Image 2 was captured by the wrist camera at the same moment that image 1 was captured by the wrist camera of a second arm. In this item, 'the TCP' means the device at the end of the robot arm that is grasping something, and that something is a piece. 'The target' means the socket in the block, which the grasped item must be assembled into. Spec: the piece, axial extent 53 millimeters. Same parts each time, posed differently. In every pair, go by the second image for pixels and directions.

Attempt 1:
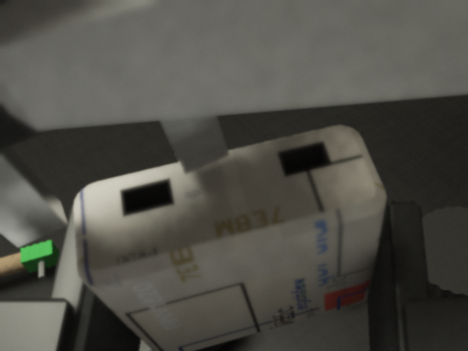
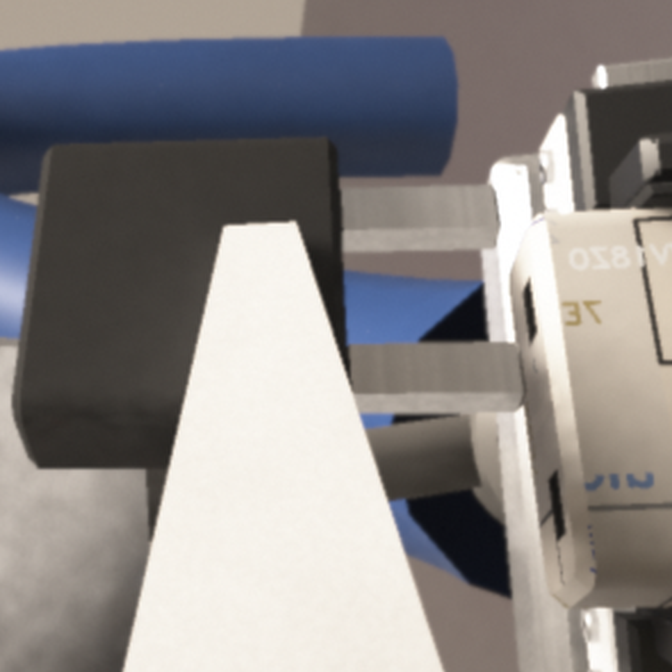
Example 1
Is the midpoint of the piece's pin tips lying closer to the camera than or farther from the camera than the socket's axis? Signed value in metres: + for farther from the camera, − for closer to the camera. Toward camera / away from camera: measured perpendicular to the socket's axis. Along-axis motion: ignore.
0.005

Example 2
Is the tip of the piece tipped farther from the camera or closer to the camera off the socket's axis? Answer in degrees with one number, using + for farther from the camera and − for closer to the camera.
0

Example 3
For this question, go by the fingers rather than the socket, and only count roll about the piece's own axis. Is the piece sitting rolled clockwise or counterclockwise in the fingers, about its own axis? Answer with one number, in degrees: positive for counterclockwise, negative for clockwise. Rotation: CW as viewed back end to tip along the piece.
0

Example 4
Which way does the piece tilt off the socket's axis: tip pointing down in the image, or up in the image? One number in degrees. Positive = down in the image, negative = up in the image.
2

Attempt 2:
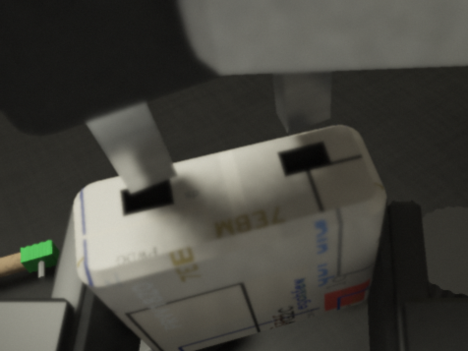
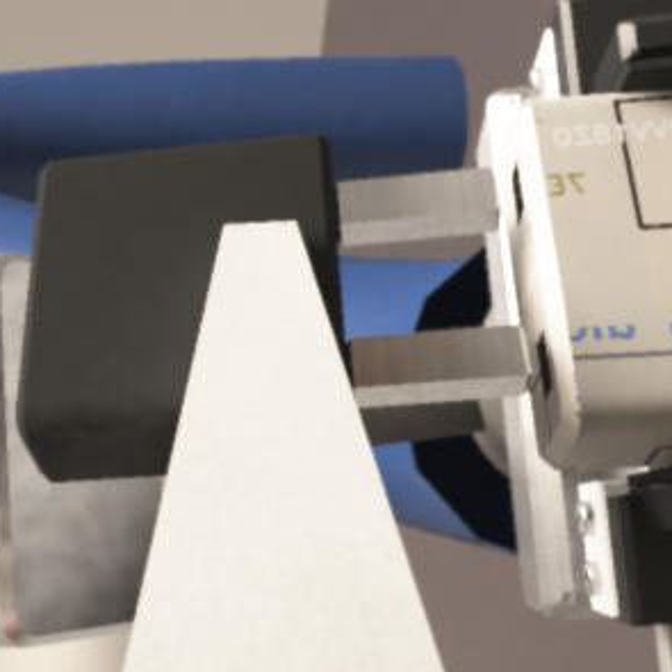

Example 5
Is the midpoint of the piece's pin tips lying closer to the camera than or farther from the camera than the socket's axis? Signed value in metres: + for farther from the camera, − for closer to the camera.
-0.003

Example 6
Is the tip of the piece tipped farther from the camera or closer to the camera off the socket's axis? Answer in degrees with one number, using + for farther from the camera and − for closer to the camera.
-3

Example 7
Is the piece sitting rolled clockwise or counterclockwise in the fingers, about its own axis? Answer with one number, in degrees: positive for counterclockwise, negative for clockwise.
0

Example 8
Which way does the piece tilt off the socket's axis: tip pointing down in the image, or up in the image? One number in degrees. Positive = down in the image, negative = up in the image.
-2

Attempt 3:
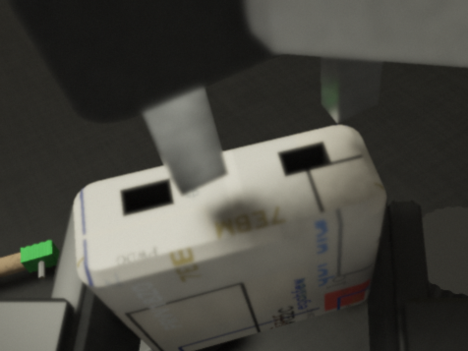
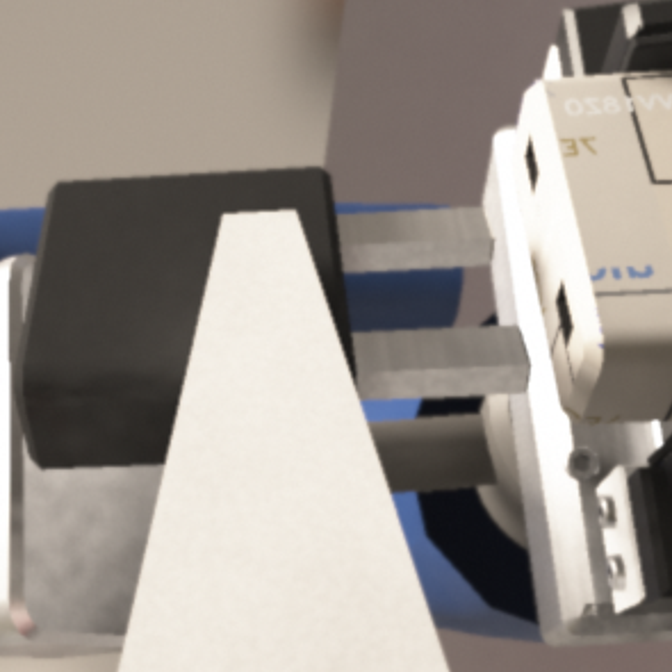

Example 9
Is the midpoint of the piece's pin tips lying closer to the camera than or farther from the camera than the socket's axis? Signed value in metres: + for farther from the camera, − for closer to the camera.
-0.004

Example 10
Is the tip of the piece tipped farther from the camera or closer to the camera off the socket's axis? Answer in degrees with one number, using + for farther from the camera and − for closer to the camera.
0

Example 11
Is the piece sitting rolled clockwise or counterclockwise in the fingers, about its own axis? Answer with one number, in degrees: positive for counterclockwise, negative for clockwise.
15

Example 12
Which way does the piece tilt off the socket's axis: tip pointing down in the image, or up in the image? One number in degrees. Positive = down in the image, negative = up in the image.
0

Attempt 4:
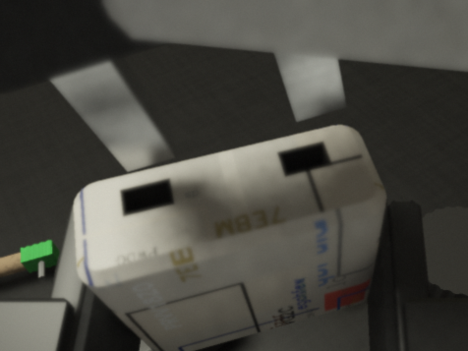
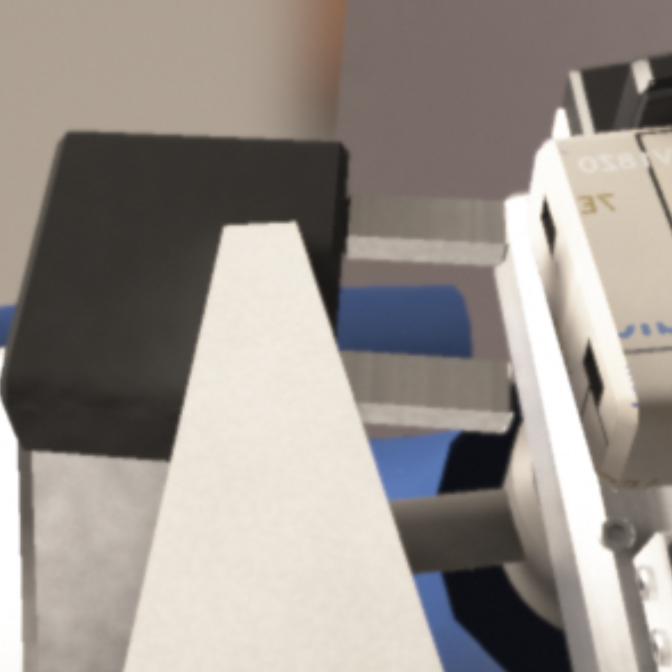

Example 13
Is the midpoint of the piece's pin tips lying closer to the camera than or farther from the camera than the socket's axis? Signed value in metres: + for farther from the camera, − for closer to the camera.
-0.003

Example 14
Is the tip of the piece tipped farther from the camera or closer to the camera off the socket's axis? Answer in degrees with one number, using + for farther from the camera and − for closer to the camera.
-4

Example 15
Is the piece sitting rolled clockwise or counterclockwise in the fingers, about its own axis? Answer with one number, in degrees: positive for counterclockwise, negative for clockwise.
0

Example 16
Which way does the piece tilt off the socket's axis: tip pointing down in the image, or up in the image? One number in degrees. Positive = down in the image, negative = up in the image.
9

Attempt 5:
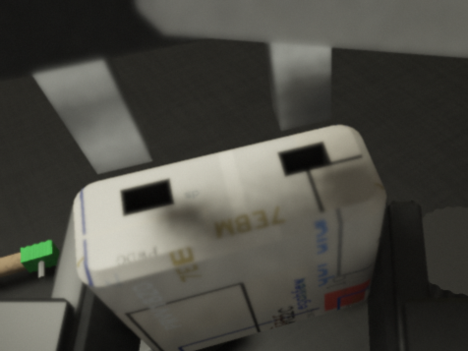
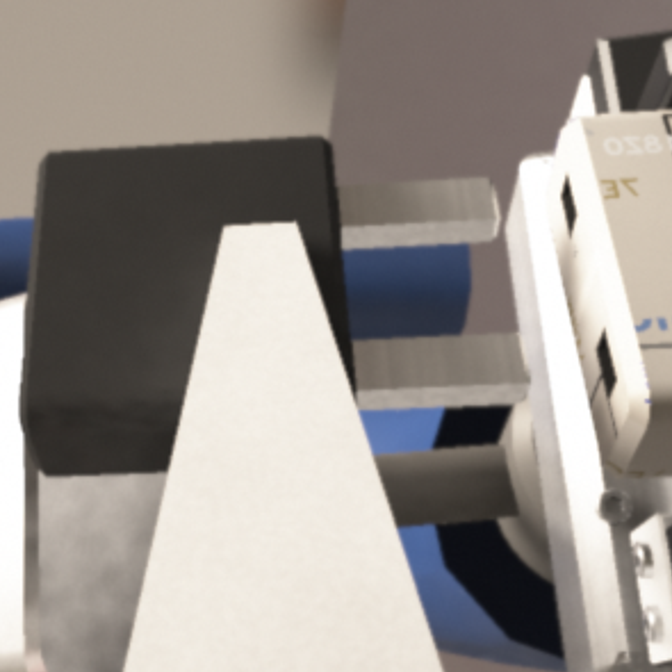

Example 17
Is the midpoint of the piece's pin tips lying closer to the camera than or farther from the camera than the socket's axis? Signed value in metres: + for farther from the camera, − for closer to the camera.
0.000

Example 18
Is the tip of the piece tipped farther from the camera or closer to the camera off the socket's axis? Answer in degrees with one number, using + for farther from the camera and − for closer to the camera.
0

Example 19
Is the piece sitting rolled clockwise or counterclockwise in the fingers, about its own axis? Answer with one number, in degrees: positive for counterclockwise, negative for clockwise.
0

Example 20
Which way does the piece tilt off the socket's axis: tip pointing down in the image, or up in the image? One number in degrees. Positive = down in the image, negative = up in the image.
0

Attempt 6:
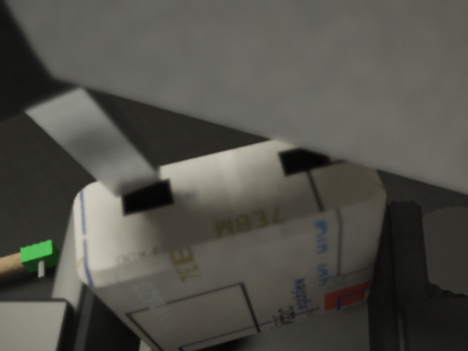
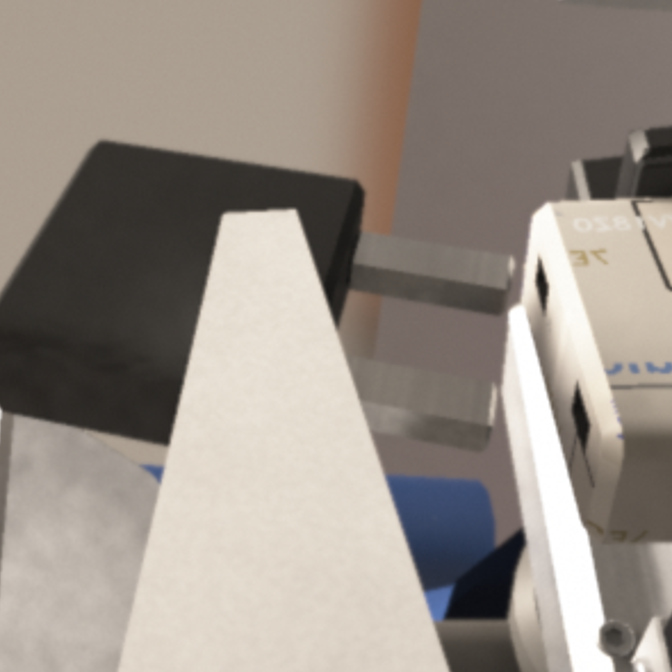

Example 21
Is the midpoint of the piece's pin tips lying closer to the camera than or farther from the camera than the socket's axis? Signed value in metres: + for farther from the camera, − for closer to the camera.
0.000

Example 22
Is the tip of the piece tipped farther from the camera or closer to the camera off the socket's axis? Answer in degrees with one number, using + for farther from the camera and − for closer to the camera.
-7

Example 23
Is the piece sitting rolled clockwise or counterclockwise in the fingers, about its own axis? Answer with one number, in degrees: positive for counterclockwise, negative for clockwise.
14

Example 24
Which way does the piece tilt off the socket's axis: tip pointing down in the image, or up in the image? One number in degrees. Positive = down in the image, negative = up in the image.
12
